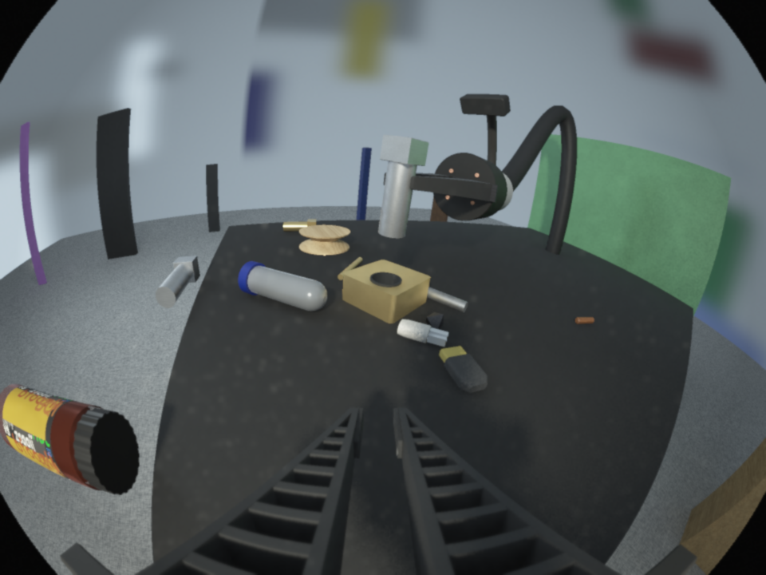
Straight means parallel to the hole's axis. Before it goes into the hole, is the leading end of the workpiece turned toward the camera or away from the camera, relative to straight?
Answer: away
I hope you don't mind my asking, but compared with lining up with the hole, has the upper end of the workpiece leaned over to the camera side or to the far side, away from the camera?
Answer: Camera side
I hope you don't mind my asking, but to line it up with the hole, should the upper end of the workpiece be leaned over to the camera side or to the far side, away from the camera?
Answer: Far side
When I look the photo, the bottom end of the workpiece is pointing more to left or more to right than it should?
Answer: left
